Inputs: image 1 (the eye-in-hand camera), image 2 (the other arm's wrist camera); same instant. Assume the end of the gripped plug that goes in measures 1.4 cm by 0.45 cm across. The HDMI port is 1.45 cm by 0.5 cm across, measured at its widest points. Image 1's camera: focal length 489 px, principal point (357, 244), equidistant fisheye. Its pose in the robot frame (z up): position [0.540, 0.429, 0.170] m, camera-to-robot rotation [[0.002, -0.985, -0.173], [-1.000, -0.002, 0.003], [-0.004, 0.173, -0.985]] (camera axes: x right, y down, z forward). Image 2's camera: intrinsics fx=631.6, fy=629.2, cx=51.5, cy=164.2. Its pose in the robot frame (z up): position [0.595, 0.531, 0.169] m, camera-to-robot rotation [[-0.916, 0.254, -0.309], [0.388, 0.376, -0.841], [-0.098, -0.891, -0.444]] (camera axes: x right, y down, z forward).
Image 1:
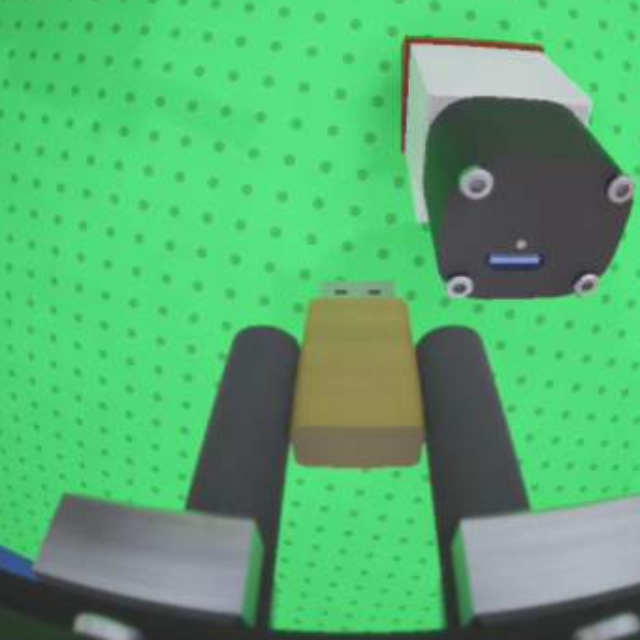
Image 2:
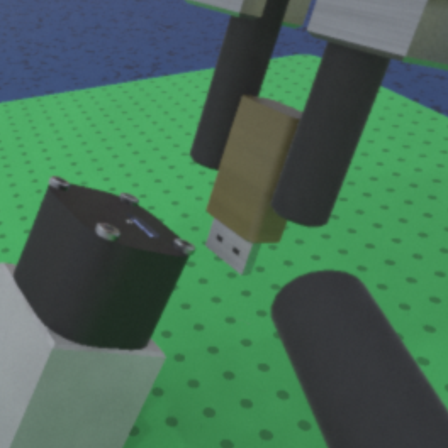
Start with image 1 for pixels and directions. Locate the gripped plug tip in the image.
(357, 289)
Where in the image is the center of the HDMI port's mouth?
(515, 262)
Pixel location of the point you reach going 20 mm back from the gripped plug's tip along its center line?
(357, 358)
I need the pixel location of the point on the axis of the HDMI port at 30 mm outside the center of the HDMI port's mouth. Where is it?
(553, 375)
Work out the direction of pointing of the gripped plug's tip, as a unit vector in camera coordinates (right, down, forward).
[0.00, -0.49, 0.87]
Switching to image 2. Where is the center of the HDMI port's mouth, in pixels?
(144, 225)
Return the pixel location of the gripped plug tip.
(229, 260)
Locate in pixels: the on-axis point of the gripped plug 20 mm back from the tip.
(255, 183)
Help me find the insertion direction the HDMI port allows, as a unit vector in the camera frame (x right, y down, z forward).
[-0.36, 0.90, 0.24]
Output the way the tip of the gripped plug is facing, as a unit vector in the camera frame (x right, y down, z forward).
[-0.21, 0.93, 0.31]
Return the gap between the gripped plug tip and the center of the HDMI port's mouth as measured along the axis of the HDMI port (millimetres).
8.3 mm
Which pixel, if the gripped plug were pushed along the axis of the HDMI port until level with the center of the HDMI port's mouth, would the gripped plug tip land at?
(215, 290)
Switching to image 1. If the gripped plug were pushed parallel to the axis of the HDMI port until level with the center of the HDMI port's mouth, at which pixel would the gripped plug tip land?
(357, 261)
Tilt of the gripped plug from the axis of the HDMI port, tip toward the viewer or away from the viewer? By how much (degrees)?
Away, 9°
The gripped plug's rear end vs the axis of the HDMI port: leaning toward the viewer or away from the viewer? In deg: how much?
Toward, 9°
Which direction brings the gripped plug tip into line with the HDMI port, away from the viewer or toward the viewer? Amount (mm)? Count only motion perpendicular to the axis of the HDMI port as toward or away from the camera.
Away, 8.7 mm
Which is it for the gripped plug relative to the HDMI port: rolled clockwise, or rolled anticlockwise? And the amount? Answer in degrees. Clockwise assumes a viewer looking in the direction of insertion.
0°
